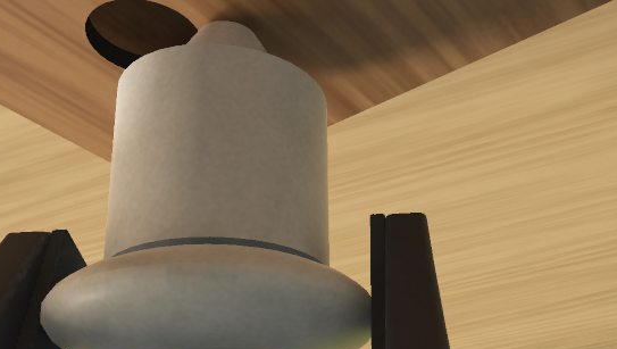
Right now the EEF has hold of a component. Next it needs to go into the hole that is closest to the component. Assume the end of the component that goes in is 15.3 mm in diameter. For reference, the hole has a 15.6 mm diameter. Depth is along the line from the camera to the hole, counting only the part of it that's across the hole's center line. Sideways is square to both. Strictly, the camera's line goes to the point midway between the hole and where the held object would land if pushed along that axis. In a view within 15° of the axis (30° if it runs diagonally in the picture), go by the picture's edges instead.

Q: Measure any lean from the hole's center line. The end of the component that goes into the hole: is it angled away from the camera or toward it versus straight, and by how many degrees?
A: Toward the camera, 5.9°
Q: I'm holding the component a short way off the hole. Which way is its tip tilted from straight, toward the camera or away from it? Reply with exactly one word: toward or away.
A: toward
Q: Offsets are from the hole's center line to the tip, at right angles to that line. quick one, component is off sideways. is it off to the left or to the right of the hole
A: to the right
